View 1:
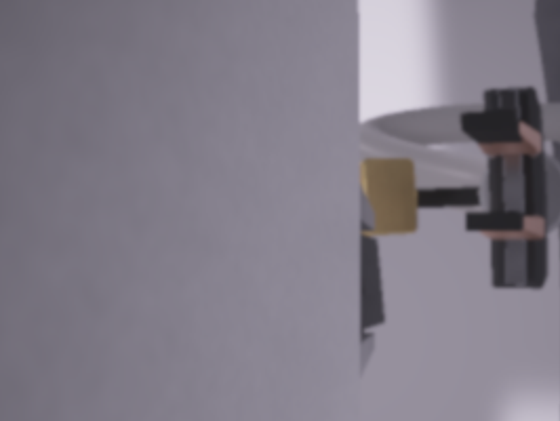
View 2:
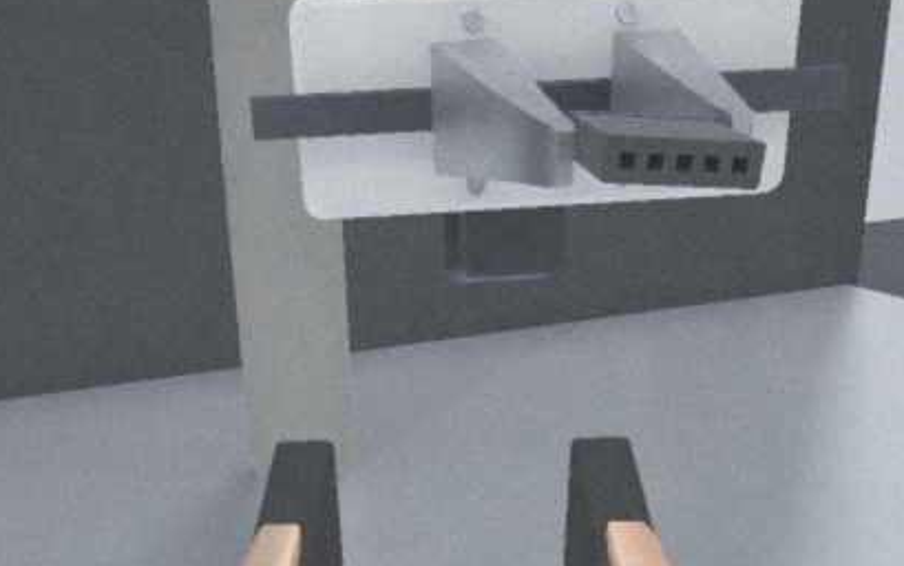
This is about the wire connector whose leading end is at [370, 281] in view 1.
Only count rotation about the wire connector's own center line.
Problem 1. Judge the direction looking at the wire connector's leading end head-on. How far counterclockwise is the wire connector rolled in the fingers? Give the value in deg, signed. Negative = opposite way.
-5.6
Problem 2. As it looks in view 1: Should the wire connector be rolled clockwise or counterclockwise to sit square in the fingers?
clockwise
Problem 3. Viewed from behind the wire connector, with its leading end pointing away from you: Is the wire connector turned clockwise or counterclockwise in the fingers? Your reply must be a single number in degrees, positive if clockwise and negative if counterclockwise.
-5.6
